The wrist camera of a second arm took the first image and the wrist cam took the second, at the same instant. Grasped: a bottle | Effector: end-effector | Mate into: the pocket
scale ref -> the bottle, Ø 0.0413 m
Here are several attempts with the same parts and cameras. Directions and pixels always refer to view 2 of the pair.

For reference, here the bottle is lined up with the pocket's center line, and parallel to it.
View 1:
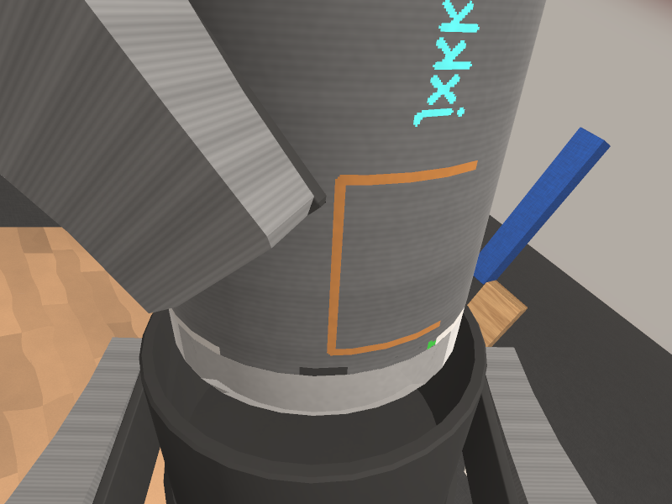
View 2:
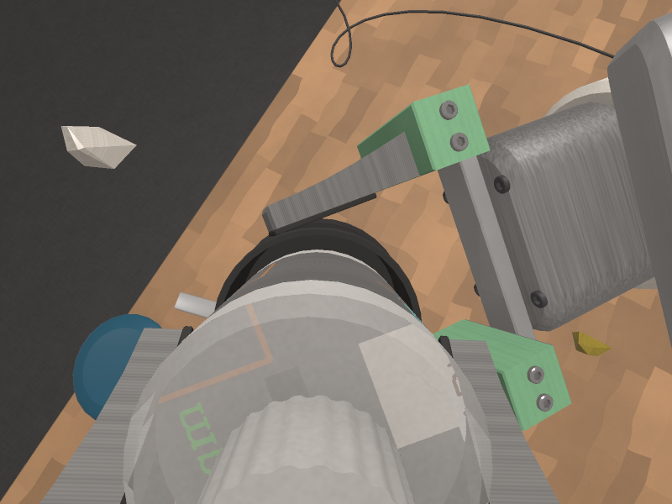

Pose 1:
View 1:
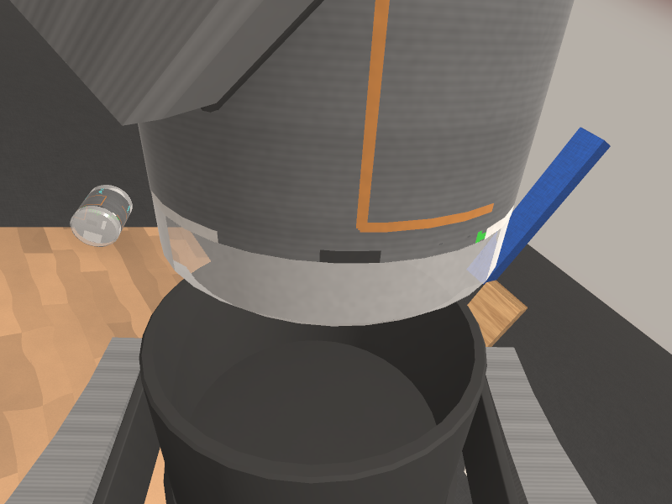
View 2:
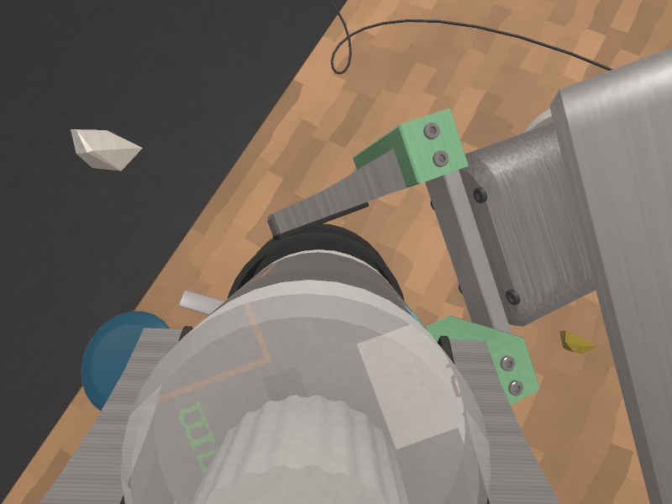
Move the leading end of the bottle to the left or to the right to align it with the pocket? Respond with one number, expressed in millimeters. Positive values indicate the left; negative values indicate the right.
+1.1
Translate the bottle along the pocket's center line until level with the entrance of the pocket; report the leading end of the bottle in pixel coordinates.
(320,317)
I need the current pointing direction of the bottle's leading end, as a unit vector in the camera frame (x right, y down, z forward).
[-0.01, -0.10, 1.00]
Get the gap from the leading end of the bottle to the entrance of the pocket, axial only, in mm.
16.2

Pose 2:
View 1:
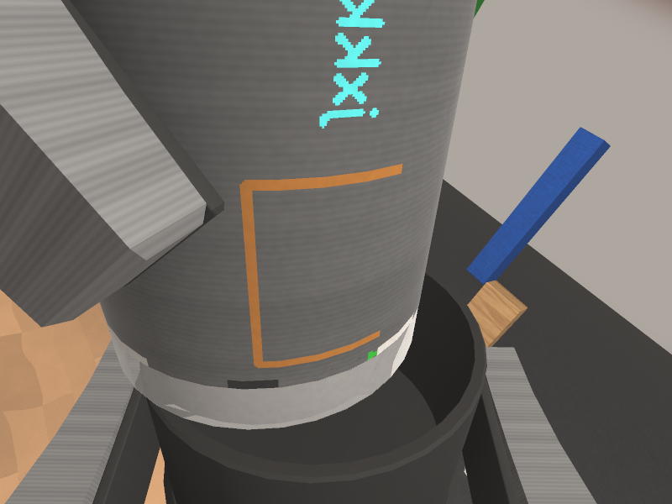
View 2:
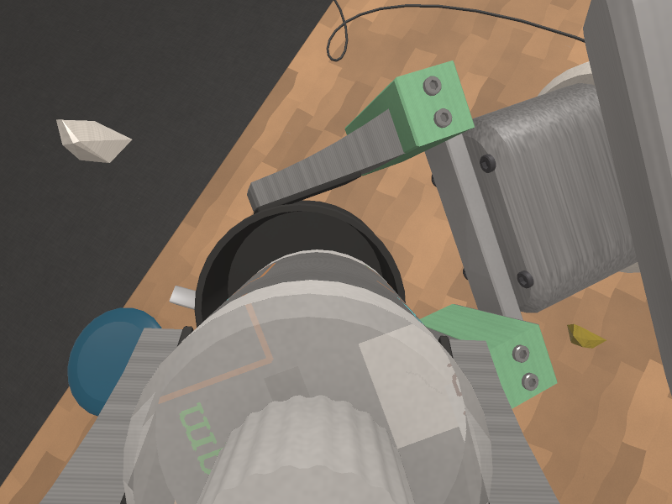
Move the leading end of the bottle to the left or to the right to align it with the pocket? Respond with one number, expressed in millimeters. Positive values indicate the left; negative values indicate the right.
+4.8
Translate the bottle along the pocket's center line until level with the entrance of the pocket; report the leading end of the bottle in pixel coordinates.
(317,332)
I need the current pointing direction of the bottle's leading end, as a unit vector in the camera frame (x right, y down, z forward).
[-0.03, -0.10, 0.99]
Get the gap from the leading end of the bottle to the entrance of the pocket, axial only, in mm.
2.0
